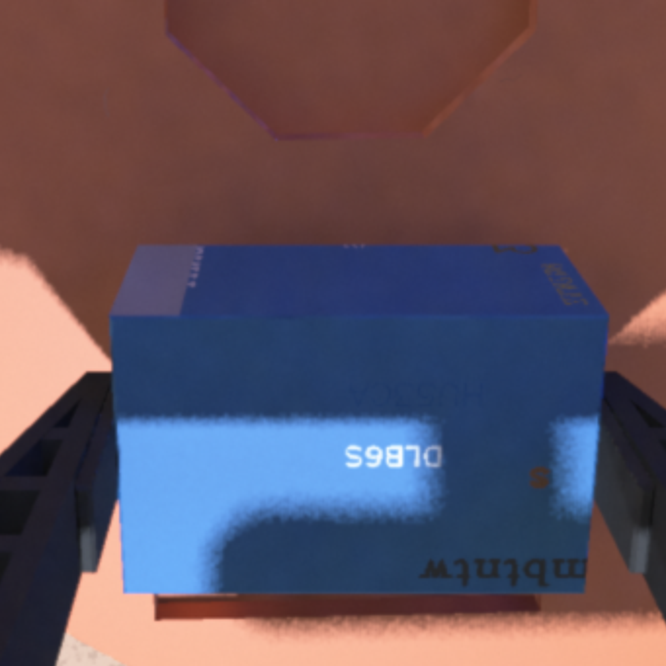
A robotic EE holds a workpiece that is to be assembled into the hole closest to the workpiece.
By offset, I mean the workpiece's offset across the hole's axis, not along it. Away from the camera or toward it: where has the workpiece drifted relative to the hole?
Toward it

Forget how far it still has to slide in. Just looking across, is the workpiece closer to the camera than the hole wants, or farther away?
closer

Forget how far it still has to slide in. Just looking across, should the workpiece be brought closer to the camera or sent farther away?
farther away

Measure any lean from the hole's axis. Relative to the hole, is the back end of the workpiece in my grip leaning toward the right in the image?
No

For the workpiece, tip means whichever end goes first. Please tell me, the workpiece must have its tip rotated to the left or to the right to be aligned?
To the left.

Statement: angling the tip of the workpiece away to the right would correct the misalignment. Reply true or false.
false
